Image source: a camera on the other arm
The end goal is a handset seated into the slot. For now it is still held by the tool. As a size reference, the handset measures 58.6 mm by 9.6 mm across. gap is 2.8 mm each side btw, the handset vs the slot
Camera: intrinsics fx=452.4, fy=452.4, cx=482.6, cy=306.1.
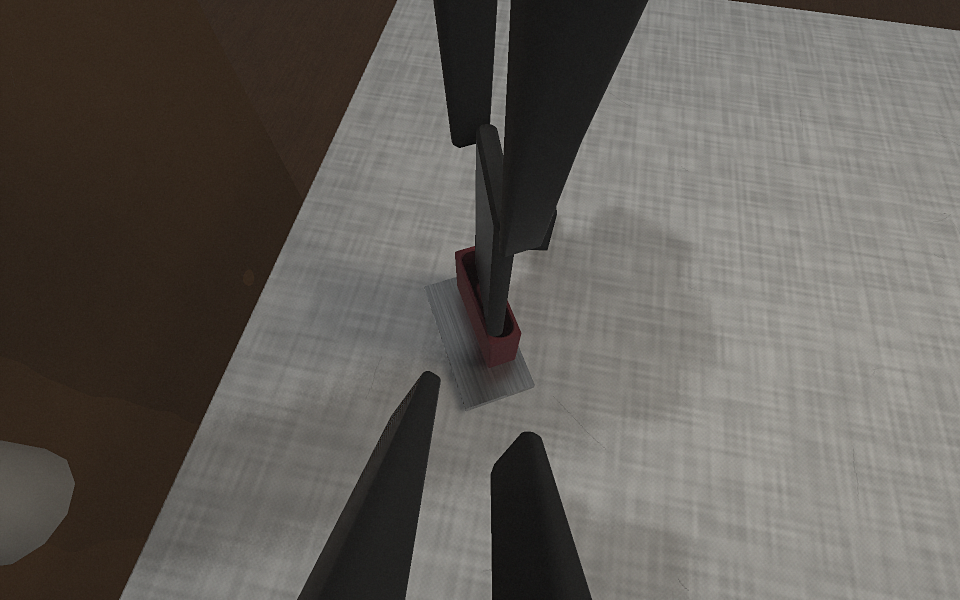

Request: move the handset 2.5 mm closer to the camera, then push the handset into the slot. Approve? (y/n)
No. That move goes the wrong way. Twist the handset 11.1° counterclockwise, as seen from its upper end. Shift the handset 2.5 mm farther from the camera. Then slide it straight in.
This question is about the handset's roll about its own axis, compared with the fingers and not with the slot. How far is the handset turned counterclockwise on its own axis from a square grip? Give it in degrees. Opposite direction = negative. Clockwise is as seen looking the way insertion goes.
-11.1
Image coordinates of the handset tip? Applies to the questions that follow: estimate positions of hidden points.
(488, 294)
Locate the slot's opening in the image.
(486, 291)
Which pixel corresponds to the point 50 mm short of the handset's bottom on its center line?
(491, 249)
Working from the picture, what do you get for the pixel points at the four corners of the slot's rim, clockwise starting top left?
(459, 254), (481, 247), (516, 331), (492, 339)
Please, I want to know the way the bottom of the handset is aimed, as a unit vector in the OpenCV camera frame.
[-0.02, 0.45, 0.89]
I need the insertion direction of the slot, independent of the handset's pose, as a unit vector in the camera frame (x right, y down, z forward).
[-0.02, 0.43, 0.90]
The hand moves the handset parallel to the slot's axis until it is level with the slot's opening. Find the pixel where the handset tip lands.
(488, 295)
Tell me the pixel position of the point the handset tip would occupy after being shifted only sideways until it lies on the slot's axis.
(486, 290)
